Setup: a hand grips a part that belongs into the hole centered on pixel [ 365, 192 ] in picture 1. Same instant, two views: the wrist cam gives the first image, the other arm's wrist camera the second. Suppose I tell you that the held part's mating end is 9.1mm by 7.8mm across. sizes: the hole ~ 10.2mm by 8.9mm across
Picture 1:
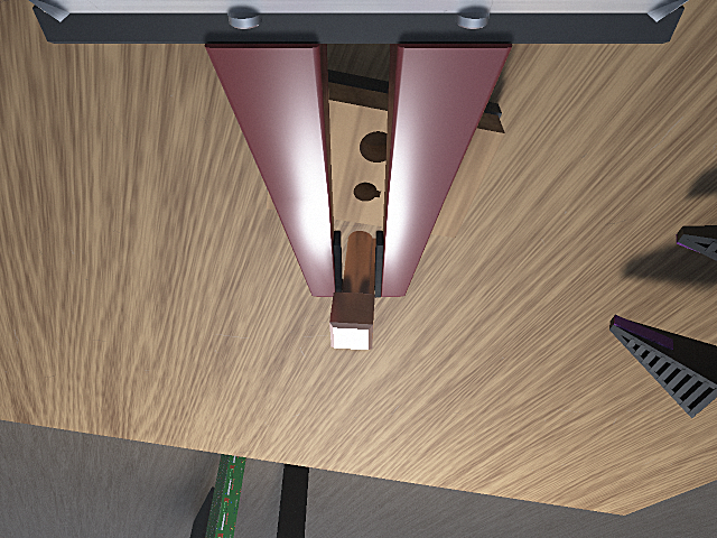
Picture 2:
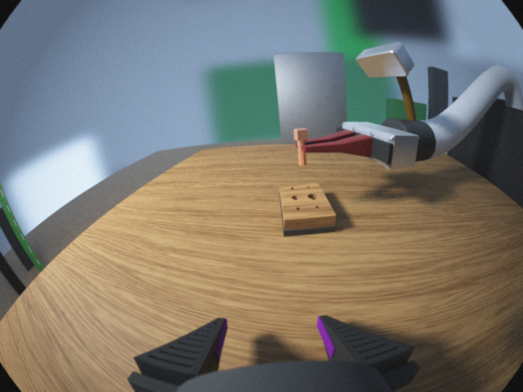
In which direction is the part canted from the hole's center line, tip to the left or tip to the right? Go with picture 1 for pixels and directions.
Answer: Right
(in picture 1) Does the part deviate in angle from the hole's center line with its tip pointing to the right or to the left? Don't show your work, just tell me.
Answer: Right
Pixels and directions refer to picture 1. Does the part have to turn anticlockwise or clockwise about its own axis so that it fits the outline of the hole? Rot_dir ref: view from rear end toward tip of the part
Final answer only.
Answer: Clockwise
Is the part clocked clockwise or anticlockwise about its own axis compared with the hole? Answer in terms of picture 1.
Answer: Anticlockwise
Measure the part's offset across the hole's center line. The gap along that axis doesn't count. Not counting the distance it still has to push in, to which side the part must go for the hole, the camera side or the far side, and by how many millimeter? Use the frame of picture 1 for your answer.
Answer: To the far side, 9 mm.
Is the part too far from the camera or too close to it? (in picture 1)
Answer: Too close to the camera, by 9 mm.
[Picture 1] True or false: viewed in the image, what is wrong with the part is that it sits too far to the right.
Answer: False
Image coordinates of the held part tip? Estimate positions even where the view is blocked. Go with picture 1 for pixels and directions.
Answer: (360, 240)
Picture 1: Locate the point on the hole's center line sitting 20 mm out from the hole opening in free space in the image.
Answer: (365, 227)
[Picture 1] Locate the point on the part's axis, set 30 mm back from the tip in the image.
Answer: (353, 317)
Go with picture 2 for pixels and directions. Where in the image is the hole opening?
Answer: (295, 197)
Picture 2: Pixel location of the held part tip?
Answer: (302, 164)
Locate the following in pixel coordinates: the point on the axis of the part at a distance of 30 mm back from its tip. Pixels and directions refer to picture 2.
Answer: (300, 135)
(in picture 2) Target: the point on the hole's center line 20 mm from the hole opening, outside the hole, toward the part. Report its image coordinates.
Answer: (295, 180)
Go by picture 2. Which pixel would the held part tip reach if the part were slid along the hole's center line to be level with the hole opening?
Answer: (302, 195)
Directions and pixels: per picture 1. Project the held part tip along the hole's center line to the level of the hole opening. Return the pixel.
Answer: (360, 171)
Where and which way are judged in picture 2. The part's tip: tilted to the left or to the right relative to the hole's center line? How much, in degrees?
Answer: Right, 2 degrees
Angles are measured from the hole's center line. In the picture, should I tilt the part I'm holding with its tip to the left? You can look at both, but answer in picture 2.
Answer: Yes
